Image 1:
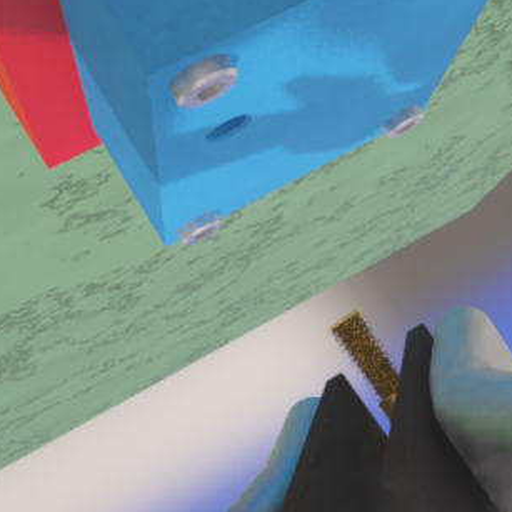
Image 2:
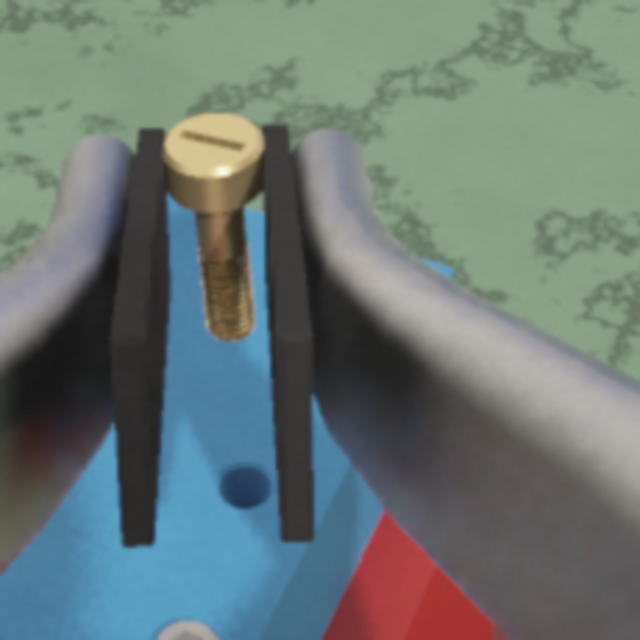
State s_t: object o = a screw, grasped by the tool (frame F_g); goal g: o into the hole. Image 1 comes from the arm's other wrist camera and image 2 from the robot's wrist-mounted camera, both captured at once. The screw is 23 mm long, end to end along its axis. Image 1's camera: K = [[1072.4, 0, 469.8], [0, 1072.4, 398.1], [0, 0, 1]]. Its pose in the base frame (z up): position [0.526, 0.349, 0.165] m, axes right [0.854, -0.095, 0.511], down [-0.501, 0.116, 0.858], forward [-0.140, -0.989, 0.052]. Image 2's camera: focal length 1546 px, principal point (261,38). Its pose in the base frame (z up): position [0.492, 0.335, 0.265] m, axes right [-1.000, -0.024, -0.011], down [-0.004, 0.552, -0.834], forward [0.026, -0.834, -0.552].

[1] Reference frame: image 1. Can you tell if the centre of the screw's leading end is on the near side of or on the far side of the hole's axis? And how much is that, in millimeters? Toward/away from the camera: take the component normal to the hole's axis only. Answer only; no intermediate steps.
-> near side, 3 mm

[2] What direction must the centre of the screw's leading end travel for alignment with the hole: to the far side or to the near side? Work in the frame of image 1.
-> far side

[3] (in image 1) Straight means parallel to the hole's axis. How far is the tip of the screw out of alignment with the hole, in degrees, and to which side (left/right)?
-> 3 degrees, left

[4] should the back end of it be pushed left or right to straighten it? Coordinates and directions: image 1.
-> left
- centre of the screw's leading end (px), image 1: (343,319)
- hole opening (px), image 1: (228,129)
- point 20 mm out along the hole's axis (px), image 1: (313,271)
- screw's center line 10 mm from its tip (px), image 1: (390,388)
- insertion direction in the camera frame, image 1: [-0.51, -0.86, -0.05]
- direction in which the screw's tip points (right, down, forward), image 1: [-0.56, -0.83, -0.05]
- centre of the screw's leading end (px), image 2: (231,325)
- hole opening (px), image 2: (245,485)
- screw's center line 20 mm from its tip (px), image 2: (214,167)
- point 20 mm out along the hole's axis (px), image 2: (242,355)
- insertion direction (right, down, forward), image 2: [0.01, 0.83, 0.55]
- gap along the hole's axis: 27 mm
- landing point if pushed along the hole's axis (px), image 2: (236,506)
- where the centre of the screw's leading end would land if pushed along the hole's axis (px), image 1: (225,122)
